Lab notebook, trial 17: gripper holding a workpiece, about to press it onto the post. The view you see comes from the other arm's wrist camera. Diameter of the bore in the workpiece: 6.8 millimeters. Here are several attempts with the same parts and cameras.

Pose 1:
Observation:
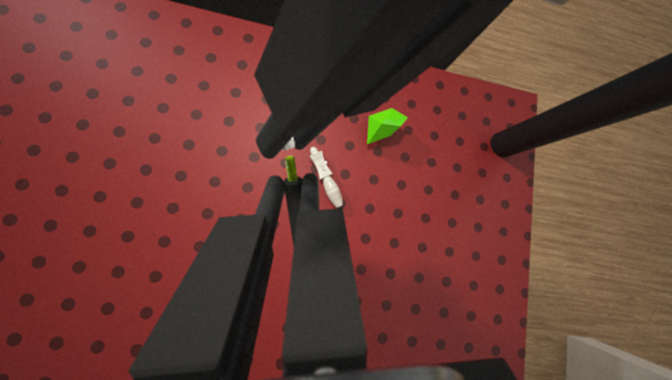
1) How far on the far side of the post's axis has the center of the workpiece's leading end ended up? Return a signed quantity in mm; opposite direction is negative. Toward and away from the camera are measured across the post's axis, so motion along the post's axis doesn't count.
-1.6
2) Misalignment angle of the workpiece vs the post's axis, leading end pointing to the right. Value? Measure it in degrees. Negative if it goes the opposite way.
4
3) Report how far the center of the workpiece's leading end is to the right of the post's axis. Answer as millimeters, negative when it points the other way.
-1.1
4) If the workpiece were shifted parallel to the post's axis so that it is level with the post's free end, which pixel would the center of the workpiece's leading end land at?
[288, 158]
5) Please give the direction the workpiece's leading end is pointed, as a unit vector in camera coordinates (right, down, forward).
[0.09, 0.85, 0.51]

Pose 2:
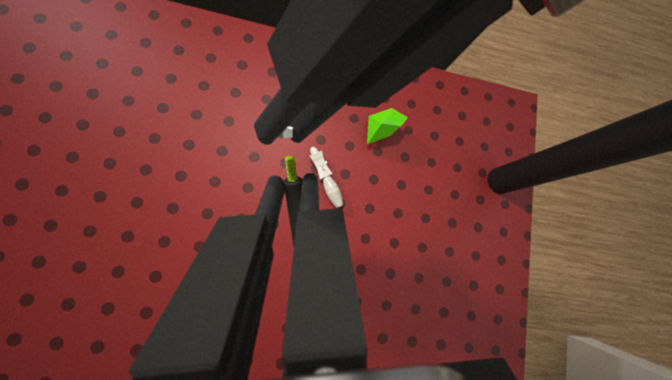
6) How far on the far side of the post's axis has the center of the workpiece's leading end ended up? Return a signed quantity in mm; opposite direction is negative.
0.5
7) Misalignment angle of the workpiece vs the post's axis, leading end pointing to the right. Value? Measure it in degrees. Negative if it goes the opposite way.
-9
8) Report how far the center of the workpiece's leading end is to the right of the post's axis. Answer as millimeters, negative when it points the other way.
-1.8
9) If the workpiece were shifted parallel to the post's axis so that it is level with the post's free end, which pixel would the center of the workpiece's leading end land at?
[286, 157]
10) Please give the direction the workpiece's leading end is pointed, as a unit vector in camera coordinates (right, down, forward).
[-0.09, 0.93, 0.35]

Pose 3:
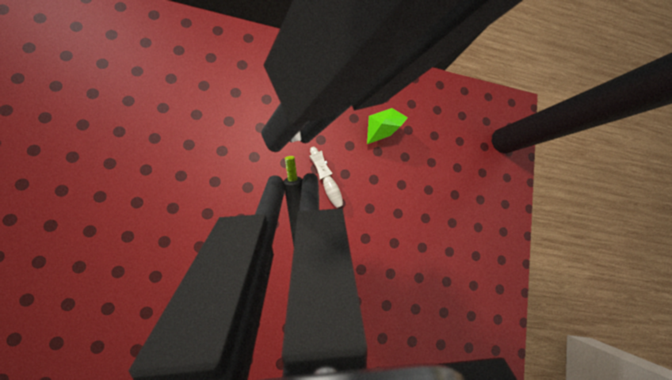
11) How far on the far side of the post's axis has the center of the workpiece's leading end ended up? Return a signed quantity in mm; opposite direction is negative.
-2.8
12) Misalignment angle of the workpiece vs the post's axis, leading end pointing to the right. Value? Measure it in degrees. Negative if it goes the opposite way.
0
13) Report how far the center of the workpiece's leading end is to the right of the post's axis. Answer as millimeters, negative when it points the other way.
2.7
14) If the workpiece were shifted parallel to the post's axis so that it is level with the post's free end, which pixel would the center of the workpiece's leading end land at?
[294, 158]
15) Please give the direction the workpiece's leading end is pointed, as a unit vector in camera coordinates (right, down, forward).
[0.05, 0.89, 0.44]
